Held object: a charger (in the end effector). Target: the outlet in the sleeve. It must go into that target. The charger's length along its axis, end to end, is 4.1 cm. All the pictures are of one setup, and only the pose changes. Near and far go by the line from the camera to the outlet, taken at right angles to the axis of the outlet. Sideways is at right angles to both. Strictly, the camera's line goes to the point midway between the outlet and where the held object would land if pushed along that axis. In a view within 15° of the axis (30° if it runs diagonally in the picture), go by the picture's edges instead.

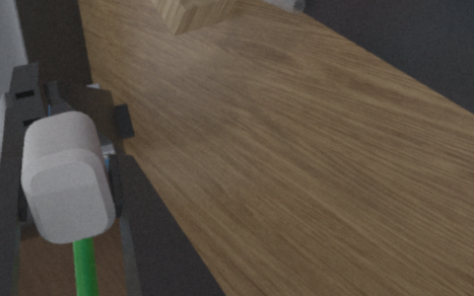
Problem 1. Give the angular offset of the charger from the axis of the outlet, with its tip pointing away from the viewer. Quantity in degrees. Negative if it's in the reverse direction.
0
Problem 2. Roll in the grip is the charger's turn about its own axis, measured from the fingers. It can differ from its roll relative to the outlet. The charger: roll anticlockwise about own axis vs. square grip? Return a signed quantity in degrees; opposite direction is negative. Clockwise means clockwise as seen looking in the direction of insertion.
15
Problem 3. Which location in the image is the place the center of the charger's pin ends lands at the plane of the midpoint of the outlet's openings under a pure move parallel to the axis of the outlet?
(62, 86)

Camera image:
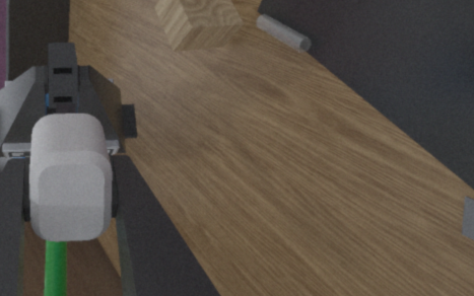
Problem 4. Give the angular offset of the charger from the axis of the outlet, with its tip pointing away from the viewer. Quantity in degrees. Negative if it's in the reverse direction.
0
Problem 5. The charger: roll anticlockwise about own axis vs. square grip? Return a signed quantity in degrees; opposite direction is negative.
0
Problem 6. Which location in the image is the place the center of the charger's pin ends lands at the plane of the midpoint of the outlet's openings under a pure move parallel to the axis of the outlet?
(63, 85)

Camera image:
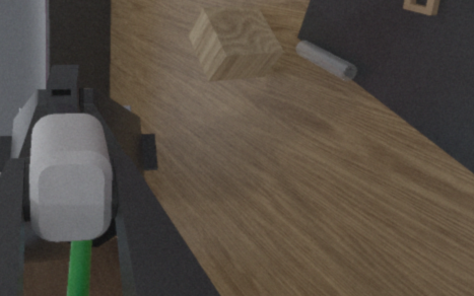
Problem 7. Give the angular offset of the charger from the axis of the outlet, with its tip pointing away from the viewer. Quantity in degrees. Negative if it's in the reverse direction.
-3
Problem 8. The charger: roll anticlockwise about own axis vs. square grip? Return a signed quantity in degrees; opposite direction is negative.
0
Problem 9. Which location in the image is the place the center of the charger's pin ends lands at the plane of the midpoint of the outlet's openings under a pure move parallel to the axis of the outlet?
(69, 99)

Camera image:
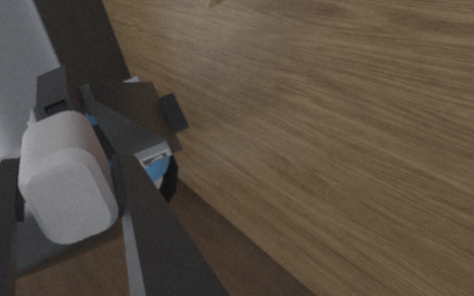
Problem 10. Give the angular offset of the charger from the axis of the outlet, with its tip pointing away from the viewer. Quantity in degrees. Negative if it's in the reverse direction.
0
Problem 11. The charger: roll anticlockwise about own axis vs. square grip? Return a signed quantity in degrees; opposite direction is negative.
23
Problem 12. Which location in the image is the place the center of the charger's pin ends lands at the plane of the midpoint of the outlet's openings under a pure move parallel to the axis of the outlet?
(64, 121)

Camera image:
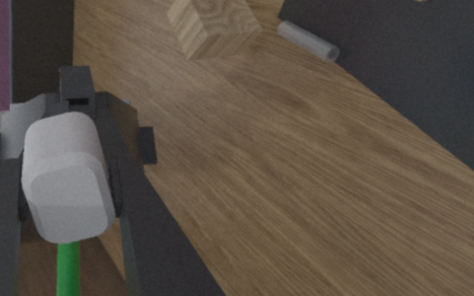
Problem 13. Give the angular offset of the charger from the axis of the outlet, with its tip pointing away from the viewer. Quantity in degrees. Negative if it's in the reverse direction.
-2
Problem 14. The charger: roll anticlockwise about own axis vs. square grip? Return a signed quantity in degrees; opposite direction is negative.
14
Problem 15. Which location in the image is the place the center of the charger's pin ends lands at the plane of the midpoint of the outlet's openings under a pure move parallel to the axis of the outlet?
(64, 117)

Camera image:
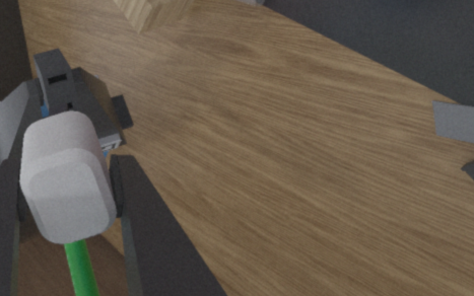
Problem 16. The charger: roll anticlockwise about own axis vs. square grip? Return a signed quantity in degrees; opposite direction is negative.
18
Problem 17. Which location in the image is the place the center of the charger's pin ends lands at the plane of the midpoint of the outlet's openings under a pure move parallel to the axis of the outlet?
(51, 93)

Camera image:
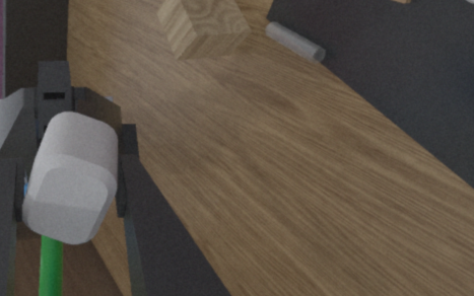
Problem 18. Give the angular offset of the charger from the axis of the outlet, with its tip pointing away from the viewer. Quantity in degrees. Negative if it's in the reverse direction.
-4
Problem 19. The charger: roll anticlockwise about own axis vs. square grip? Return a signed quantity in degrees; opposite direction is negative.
-19
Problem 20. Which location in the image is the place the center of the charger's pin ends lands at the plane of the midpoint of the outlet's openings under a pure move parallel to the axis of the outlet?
(79, 111)

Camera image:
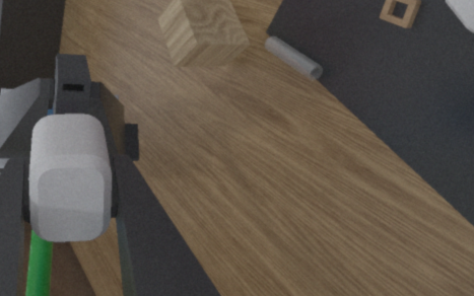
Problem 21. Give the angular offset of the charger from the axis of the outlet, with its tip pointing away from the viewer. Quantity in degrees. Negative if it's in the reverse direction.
-2
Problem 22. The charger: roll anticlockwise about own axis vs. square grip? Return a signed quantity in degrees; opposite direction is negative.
0
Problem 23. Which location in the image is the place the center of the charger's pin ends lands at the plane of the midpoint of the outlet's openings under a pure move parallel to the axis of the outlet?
(66, 109)
